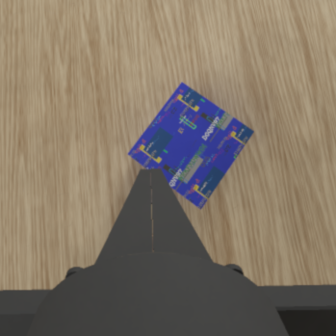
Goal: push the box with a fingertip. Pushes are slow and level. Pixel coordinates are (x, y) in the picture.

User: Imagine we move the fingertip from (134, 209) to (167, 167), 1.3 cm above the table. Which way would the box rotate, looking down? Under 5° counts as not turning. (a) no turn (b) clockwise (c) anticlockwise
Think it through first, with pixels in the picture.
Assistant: In the picture, it goes mostly up.
The center of mass is at (185, 147).
The push's line passes through the center of mass.
Pushing up, through the center of mass, slides it with almost no turn.
Answer: a
